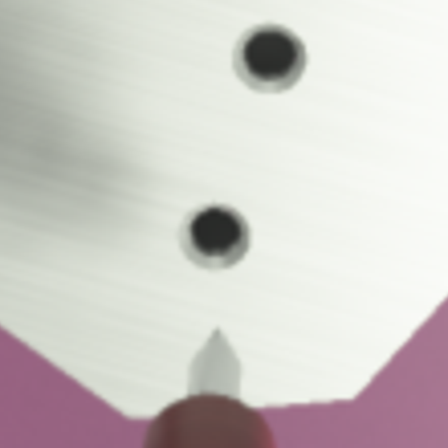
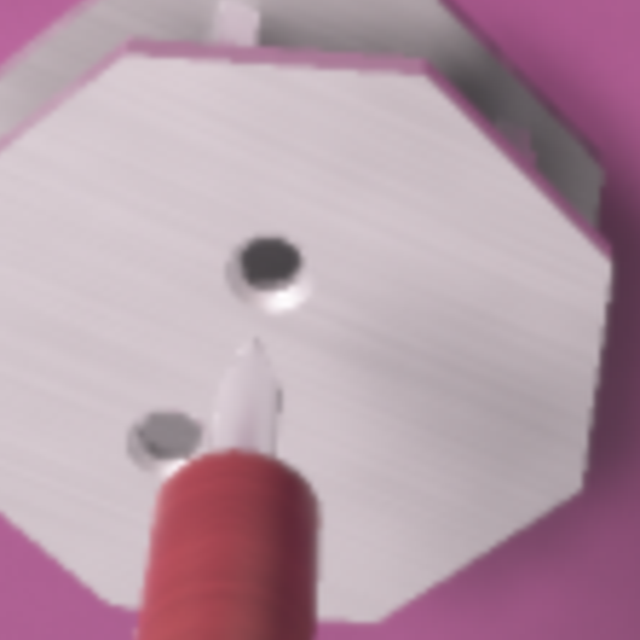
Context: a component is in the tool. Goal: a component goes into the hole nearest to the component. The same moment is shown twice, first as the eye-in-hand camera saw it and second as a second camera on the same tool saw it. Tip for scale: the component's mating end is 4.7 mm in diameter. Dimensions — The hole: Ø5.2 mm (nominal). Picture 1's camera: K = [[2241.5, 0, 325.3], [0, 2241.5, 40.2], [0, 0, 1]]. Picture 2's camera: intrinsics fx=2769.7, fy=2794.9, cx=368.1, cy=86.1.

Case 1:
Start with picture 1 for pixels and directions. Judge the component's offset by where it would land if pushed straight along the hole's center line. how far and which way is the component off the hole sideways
1.4 mm right

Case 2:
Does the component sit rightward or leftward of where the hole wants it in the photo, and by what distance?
Rightward, 1.4 mm

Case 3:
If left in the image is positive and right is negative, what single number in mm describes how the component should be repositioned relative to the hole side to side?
+1.4 mm

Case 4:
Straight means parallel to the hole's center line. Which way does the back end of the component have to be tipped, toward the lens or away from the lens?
Toward the lens

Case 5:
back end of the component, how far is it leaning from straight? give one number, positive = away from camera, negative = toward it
+3°

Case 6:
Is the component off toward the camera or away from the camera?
away from the camera
